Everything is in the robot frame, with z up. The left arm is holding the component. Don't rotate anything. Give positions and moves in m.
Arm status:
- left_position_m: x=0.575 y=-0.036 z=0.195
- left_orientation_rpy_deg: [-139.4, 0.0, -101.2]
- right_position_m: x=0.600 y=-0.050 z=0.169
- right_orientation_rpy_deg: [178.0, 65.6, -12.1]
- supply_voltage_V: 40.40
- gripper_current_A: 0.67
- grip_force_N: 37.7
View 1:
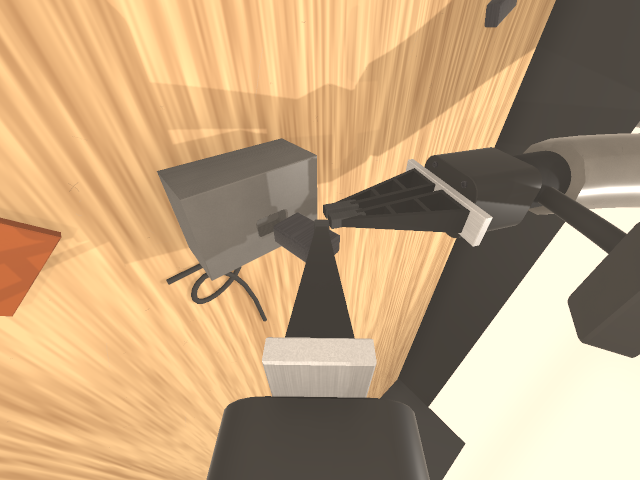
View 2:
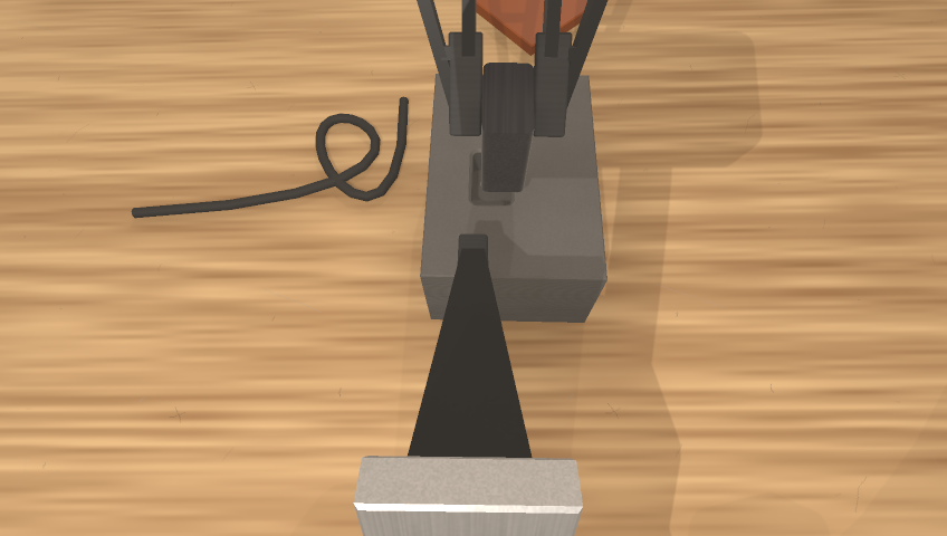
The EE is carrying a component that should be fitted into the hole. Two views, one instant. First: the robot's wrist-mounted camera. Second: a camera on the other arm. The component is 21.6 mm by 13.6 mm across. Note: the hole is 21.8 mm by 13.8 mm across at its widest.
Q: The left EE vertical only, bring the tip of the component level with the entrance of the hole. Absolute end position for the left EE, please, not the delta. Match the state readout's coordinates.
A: x=0.575 y=-0.036 z=0.182
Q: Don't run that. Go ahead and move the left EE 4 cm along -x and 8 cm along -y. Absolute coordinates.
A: x=0.535 y=-0.116 z=0.195
